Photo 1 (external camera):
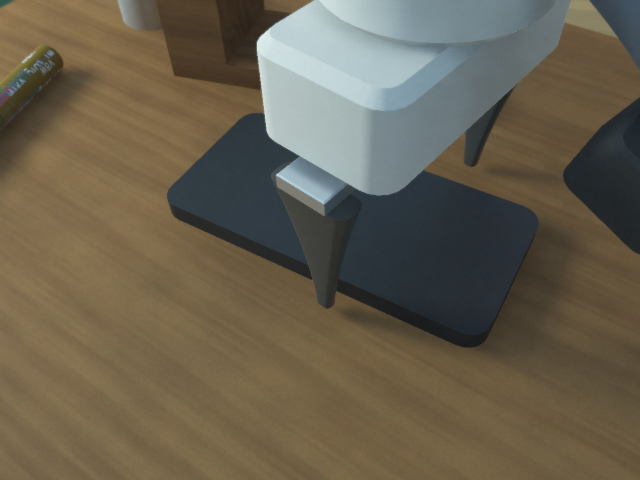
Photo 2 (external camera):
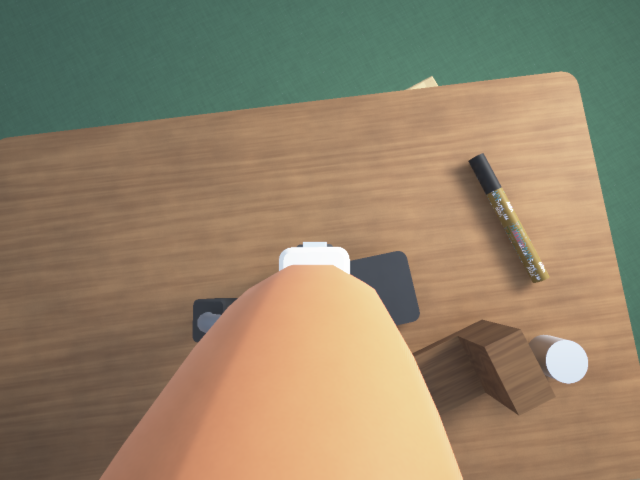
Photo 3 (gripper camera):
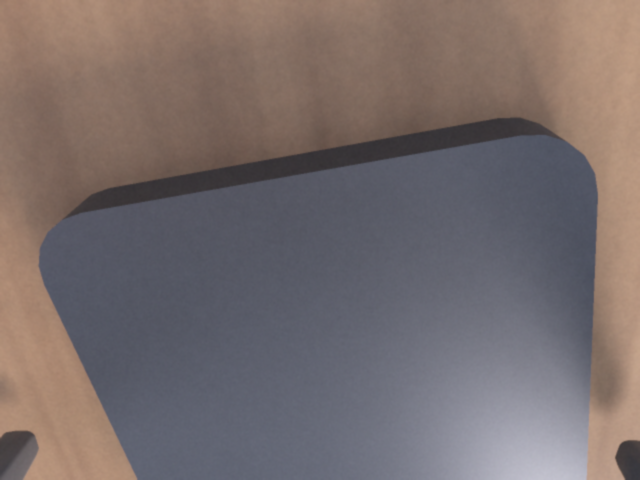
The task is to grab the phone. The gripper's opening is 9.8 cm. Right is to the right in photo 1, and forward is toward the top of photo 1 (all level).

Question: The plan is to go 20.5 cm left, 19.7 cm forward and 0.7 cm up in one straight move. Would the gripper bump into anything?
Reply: Yes
